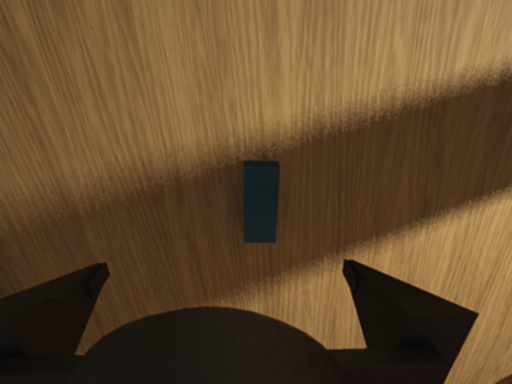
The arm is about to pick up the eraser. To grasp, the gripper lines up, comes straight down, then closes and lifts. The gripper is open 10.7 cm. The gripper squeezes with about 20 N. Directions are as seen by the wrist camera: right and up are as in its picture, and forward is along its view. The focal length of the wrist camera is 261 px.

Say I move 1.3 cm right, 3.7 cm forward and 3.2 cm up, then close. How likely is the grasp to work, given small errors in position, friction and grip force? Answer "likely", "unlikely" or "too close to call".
unlikely
